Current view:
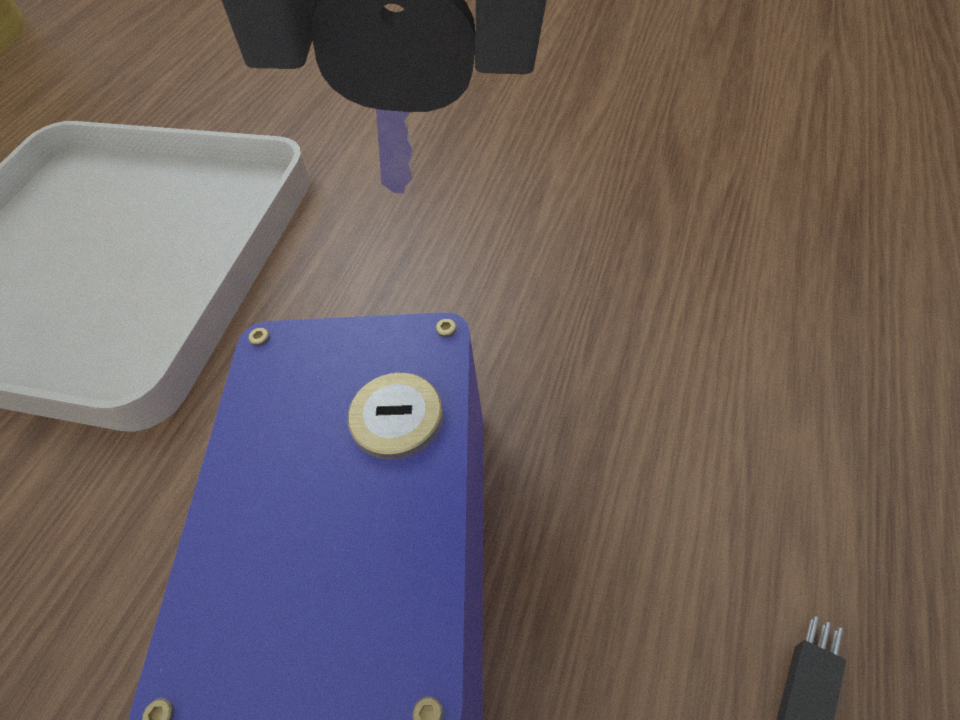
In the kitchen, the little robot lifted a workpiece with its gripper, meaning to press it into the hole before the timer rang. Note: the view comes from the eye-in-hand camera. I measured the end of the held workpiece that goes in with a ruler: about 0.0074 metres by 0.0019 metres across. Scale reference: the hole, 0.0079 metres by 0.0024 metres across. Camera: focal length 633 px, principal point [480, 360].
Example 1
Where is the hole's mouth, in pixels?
[394, 410]
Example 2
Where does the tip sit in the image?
[399, 189]
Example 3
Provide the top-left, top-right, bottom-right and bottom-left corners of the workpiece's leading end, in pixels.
[394, 185], [404, 186], [404, 193], [394, 193]
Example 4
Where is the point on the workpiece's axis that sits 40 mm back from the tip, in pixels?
[395, 43]
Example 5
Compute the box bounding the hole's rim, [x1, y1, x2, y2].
[375, 404, 412, 415]
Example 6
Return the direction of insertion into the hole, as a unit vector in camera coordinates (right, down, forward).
[0.08, 0.59, 0.81]
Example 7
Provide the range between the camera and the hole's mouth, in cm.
13.7 cm
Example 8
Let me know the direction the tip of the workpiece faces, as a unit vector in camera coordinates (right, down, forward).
[-0.10, 0.33, 0.94]
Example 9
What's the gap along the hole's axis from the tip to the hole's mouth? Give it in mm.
25.1 mm
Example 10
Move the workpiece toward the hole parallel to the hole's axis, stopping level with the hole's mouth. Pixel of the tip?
[417, 269]
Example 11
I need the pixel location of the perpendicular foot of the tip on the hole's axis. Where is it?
[367, 338]
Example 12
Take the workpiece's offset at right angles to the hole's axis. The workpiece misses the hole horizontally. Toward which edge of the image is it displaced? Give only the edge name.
right
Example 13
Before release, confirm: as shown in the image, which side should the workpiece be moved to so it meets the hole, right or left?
Left
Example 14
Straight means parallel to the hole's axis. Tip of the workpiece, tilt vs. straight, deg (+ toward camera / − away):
-19°
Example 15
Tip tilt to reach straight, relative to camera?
19° toward the camera.
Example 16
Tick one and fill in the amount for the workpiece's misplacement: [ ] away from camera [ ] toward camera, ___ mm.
Away from camera, 38.7 mm
